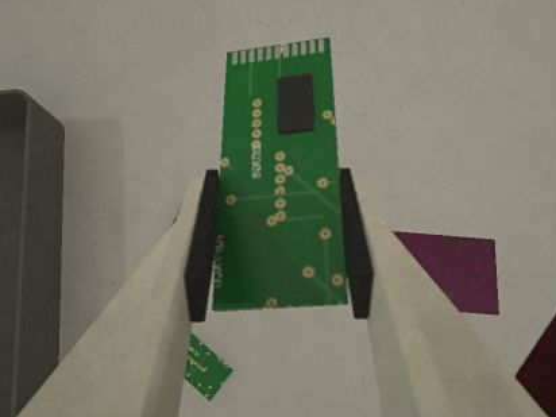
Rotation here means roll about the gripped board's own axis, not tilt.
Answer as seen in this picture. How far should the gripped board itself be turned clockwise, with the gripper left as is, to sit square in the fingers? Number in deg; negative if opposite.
13

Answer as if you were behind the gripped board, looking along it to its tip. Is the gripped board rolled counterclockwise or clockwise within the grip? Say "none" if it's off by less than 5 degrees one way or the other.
counterclockwise

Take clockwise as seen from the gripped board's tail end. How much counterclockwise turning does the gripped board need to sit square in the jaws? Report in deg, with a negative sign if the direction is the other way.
-13

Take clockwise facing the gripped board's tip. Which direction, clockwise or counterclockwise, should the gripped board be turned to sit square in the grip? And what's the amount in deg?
13 degrees counterclockwise
